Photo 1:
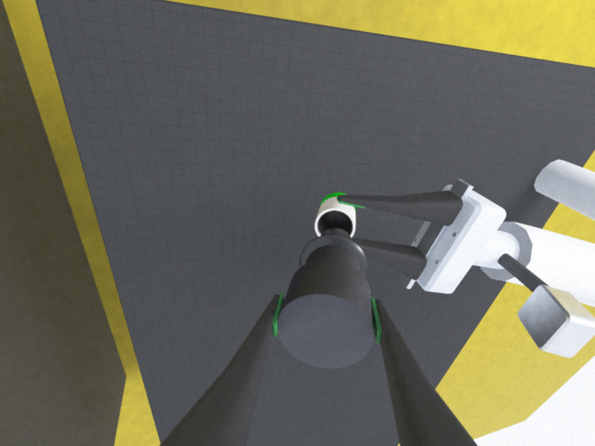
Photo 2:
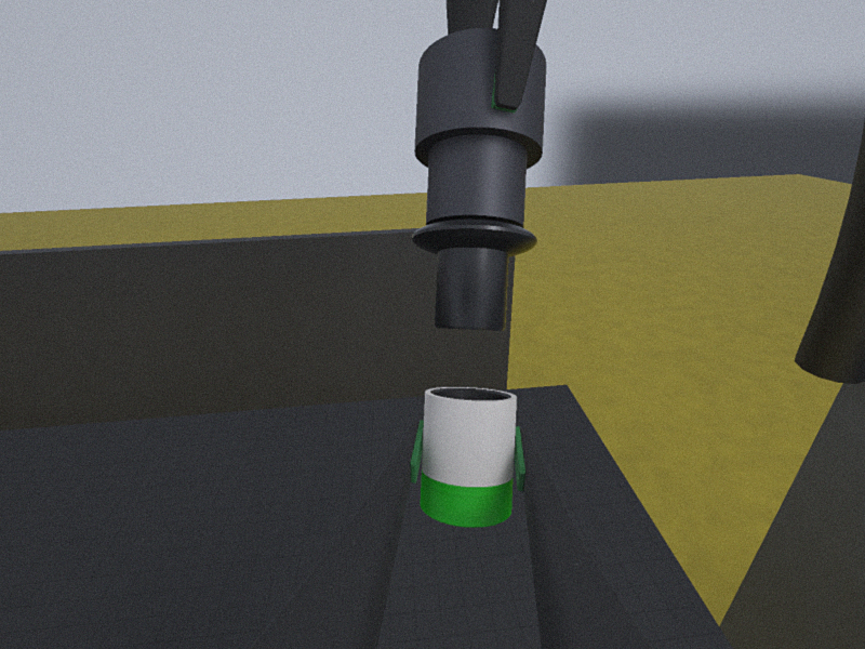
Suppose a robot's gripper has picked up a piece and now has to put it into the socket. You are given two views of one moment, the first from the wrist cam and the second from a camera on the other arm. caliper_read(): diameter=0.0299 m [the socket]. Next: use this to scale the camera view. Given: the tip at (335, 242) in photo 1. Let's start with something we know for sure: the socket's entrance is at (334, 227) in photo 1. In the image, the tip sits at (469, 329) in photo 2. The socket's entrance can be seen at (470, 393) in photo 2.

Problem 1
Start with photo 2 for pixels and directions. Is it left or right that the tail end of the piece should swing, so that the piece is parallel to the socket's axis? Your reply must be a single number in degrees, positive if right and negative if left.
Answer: 0
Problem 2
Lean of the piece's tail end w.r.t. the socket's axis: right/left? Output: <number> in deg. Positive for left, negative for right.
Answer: 0
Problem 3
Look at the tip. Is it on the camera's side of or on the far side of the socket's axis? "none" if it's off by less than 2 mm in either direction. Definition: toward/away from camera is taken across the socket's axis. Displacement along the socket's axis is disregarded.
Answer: camera's side
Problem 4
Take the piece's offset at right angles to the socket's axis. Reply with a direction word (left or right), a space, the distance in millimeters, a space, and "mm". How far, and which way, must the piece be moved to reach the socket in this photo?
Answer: right 1 mm
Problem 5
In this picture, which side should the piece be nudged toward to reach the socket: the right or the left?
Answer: It should be nudged toward the right.
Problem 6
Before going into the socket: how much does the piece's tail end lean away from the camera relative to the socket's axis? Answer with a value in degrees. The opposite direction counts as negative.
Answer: 0
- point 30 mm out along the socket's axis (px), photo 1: (332, 242)
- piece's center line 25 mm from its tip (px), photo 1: (333, 258)
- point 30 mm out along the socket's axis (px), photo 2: (473, 317)
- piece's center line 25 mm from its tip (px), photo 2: (472, 265)
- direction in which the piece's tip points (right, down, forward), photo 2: [-0.05, 1.00, 0.00]
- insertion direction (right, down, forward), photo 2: [-0.04, 1.00, -0.01]
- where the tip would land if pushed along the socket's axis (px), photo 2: (466, 394)
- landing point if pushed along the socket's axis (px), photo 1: (337, 229)
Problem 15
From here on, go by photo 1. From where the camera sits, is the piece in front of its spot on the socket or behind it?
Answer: behind
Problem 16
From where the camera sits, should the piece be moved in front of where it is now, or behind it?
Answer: in front
